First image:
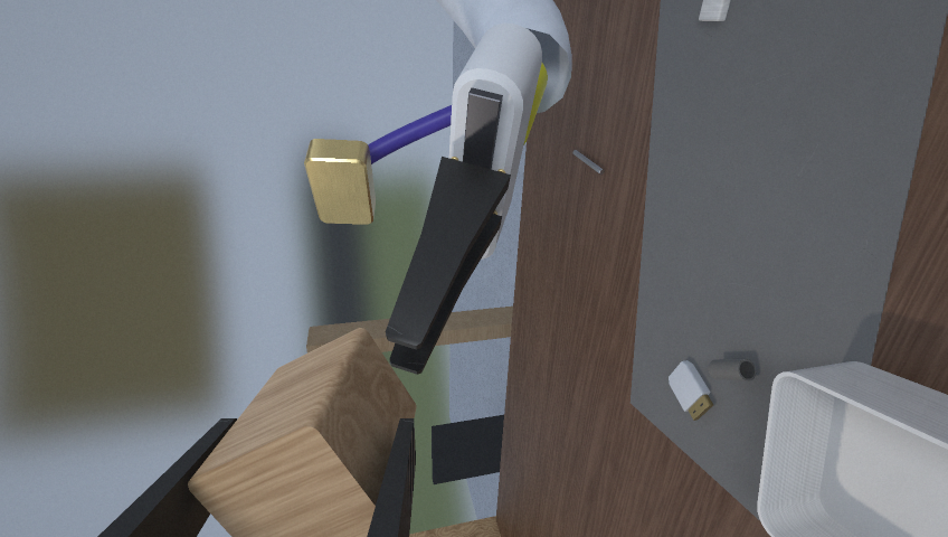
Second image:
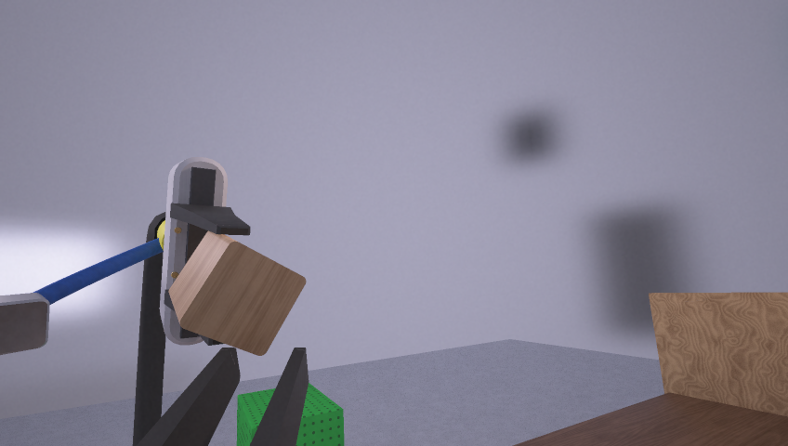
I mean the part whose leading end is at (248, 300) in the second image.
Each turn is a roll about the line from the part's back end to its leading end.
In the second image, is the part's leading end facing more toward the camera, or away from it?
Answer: toward

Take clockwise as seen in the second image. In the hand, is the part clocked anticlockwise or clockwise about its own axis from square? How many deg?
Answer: clockwise, 28°

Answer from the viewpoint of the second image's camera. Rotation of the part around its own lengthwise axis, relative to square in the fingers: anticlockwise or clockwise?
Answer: clockwise

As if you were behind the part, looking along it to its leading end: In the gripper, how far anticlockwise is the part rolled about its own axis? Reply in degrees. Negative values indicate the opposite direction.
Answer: 28

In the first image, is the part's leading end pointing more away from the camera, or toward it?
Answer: away

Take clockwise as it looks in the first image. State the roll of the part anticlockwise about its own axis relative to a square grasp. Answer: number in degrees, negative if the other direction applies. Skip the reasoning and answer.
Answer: 28
